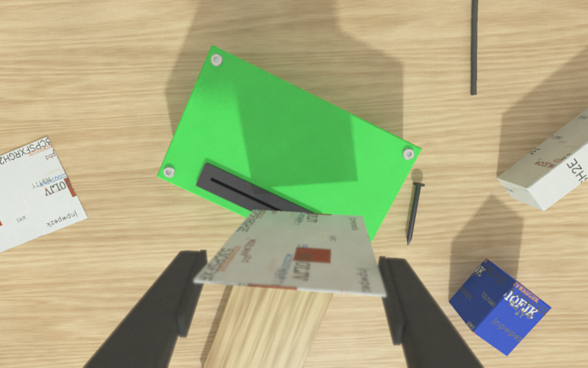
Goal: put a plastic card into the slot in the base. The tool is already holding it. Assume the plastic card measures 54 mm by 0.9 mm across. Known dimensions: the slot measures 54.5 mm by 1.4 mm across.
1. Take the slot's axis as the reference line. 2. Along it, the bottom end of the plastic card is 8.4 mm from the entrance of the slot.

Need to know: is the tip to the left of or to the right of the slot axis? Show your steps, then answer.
Tip at (307, 213), slot at (259, 201)
Gap along the axis ≈ 8.4 mm
Pushed straight in, it lands at (306, 209)
Its miss has a component of 47.3 px to the right
Scale that way ≈ 1.95 px/mm
Offset = 47.3 / 1.95 = 24.3 mm
=> Right

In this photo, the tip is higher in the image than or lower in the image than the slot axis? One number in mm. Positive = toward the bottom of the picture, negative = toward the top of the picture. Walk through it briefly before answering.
Tip at (307, 213), slot at (259, 201)
Gap along the axis ≈ 8.4 mm
Pushed straight in, it lands at (306, 209)
Its miss has a component of 7.3 px toward the bottom of the picture
Scale that way ≈ 1.9 px/mm
Offset = 7.3 / 1.9 = 3.8 mm
=> 3.8

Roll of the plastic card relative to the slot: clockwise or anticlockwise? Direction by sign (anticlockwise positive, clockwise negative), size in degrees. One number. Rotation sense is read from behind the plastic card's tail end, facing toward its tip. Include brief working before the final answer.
Across its tip, its midline runs from (256, 210) to (359, 216)
Matched to the slot, that would run from (260, 190) to (354, 236)
So it's rolled about 24° anticlockwise
=> 24

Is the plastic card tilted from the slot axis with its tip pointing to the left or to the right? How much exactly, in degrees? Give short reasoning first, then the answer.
Tip at (307, 213)
50 mm back along its center line: (298, 246)
If it were straight, that would be at (310, 248)
The difference has a component of 11.9 px to the left
At about 2.71 px/mm, that's 11.9 / 2.71 = 4.4 mm
Its tail end leans asin(4.4 / 50) = 5° that way, so its tip points to the right
=> 5° right
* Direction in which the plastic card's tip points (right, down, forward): [0.10, -0.17, 0.98]
